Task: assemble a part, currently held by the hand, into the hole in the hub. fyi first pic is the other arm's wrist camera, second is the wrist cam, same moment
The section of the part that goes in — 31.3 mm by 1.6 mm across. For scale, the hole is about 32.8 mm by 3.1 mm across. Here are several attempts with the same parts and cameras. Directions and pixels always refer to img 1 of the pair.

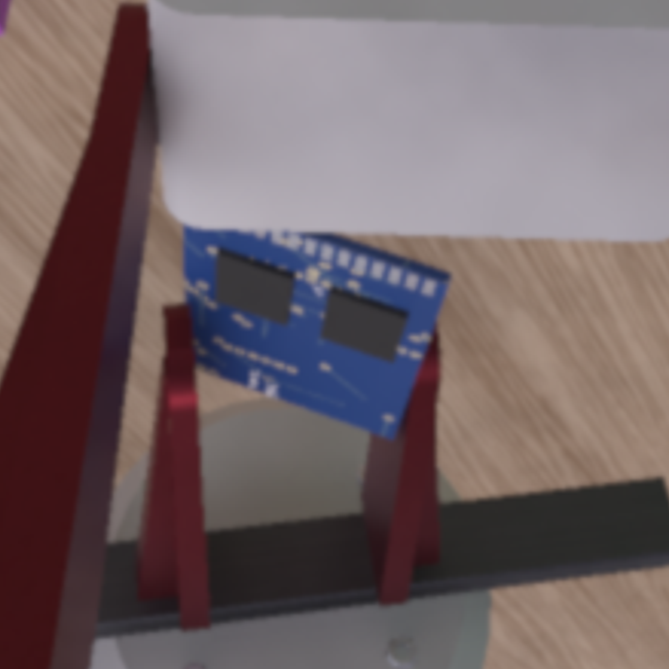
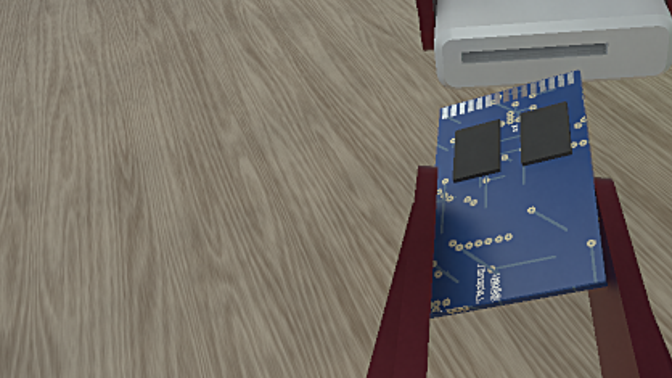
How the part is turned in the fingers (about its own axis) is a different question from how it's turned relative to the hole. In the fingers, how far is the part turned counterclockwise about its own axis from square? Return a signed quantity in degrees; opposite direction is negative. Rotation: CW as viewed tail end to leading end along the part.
26

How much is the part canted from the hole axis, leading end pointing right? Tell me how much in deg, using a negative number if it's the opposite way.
3

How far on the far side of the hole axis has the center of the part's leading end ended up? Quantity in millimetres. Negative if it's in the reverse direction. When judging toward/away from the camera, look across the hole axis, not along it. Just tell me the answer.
1.3

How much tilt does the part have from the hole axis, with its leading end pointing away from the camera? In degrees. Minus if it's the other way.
-6

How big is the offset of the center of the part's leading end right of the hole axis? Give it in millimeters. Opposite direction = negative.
-6.4

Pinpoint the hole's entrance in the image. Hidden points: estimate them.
[380, 187]

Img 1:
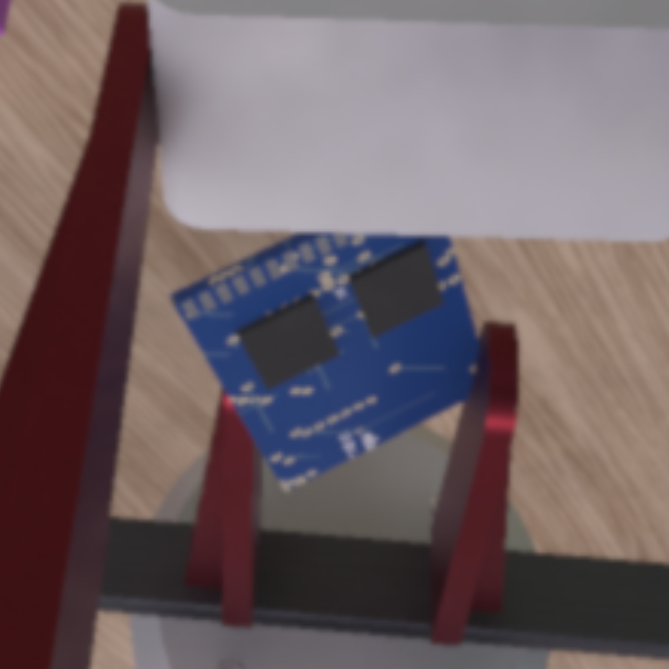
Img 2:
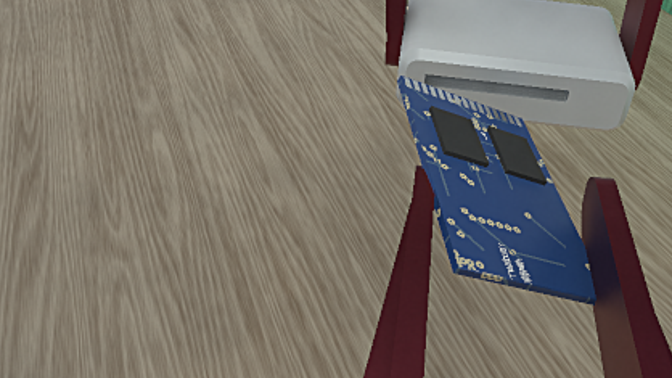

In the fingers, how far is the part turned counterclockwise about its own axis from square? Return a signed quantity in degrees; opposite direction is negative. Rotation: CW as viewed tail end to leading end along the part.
-26

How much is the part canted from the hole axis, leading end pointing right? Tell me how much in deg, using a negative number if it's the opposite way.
-14

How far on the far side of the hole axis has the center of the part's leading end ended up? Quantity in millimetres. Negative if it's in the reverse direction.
-1.6

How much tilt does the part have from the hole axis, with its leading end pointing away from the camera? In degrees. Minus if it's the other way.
-3

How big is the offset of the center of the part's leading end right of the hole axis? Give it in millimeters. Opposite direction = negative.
-7.8

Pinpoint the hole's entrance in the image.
[380, 187]

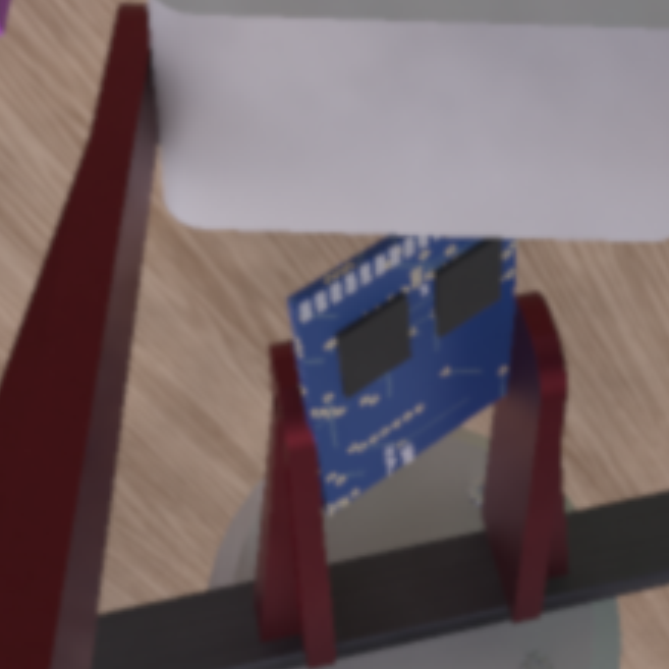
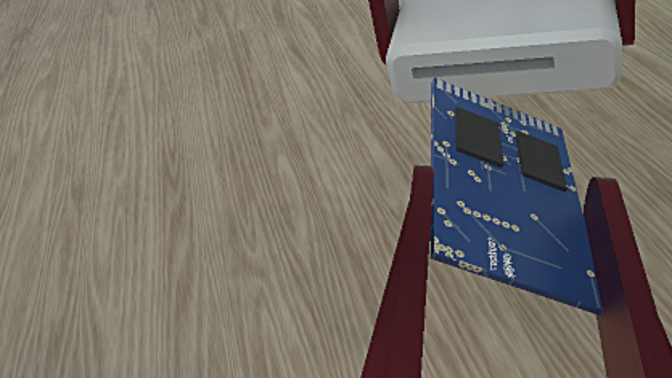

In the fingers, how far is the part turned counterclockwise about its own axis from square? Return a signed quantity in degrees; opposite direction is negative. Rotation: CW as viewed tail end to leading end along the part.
-22

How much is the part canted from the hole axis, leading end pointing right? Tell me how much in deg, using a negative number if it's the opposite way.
-7

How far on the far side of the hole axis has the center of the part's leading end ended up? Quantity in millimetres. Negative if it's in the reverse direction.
3.0

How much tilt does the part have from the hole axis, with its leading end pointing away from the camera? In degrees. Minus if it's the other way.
1

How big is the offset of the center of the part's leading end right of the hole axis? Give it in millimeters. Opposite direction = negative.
3.4

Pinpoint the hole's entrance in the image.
[380, 187]
